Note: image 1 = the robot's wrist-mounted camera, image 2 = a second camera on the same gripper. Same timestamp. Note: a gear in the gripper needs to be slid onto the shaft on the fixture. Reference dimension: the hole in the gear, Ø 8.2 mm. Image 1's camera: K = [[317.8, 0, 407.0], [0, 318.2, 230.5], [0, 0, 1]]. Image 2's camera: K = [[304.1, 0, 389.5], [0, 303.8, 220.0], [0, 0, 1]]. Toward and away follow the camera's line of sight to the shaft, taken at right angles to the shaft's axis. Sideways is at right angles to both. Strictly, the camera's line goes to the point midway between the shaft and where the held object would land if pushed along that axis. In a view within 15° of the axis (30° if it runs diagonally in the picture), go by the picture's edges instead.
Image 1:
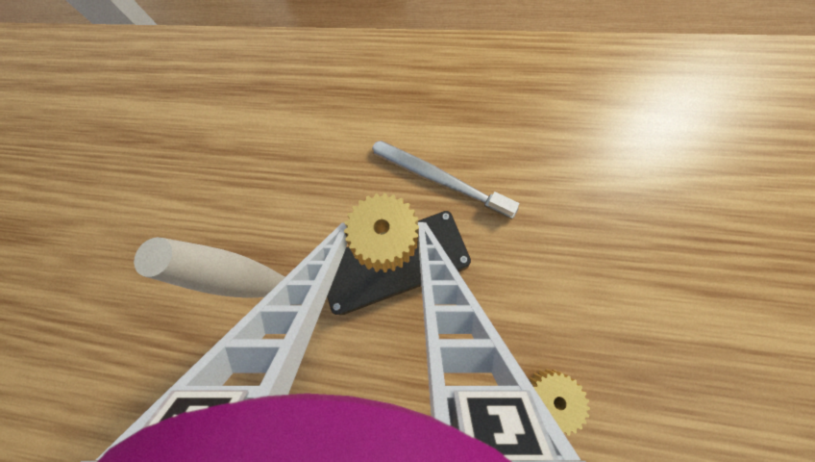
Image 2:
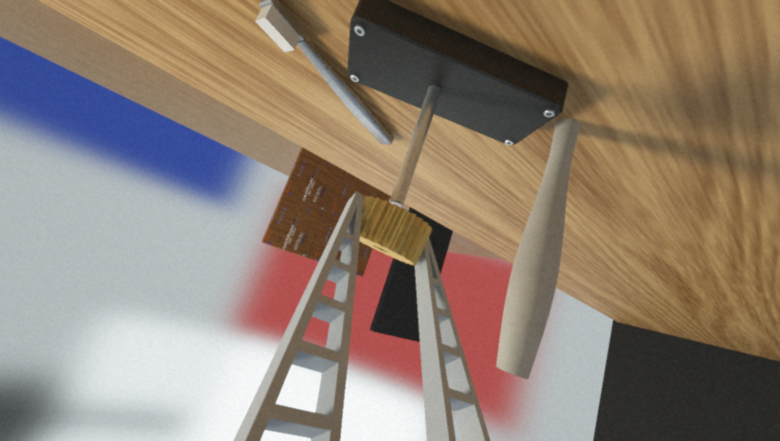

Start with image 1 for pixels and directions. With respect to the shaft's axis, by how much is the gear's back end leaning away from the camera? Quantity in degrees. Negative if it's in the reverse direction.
1
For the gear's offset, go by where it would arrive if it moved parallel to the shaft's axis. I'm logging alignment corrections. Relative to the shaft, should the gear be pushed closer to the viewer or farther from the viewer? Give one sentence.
It should be pushed farther from the viewer.
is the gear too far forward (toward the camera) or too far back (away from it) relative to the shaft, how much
too far forward, 3.8 mm
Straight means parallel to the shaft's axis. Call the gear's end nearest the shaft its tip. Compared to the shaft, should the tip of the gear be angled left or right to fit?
Right.
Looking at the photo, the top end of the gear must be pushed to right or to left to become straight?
left
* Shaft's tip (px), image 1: (386, 234)
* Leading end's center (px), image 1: (384, 239)
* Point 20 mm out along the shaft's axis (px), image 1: (379, 223)
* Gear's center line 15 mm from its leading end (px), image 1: (382, 229)
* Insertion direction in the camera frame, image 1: [0.09, 0.28, 0.96]
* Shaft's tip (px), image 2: (396, 203)
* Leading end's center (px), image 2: (396, 214)
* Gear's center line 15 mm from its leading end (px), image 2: (383, 242)
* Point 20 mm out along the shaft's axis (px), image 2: (383, 241)
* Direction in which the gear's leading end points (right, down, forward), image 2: [0.43, -0.89, 0.18]
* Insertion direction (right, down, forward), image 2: [0.31, -0.93, 0.21]
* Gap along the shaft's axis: 5.9 mm
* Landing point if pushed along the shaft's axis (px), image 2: (400, 203)
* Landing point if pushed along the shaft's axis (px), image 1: (385, 241)
